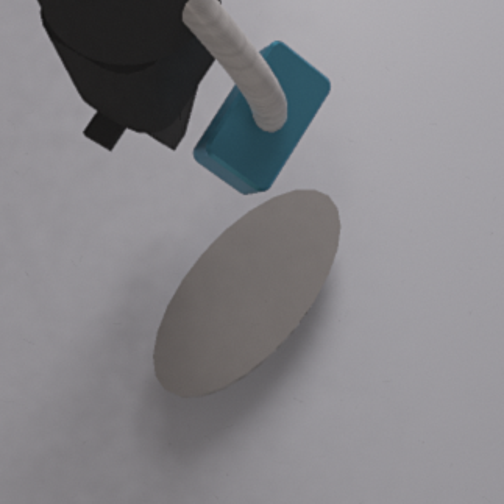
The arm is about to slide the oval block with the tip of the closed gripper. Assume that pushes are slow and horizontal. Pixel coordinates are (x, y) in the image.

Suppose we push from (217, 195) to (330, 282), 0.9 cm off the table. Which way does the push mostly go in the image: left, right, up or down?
right

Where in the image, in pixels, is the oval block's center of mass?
(248, 294)

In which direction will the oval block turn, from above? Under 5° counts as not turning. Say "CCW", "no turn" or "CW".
CW
